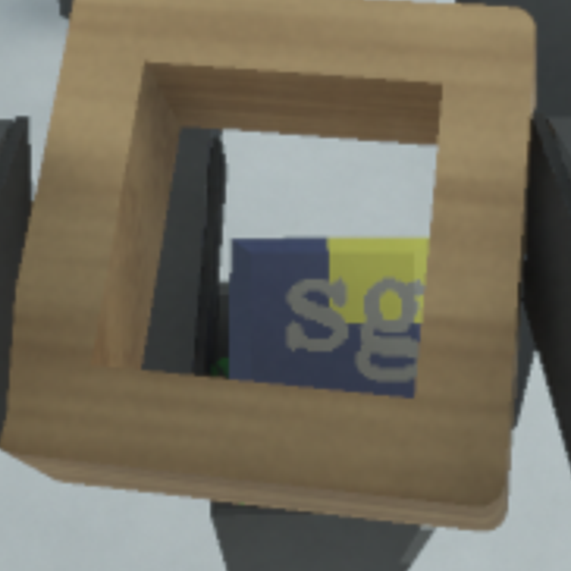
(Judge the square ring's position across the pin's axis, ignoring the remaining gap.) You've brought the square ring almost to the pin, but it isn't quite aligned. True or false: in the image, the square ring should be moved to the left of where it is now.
False
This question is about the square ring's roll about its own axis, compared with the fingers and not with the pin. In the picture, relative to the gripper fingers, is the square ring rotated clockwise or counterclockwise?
It's rotated clockwise.
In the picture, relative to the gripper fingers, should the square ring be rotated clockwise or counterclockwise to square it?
It should be rotated counterclockwise.
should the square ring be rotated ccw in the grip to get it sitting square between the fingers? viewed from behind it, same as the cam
yes
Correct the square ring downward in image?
Yes
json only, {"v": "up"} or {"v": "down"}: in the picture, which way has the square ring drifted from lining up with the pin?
{"v": "up"}
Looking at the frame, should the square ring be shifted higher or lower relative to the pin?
Lower
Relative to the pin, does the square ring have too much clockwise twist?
Yes.
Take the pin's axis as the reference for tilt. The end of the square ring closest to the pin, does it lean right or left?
It leans right.
